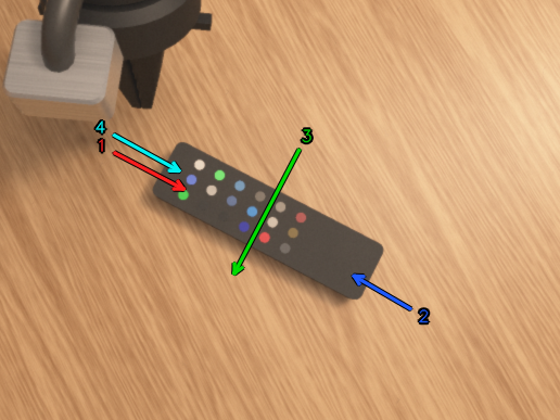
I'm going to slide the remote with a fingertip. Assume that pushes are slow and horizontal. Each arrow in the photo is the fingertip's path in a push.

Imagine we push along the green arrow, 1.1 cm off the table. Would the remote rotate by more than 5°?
Yes.
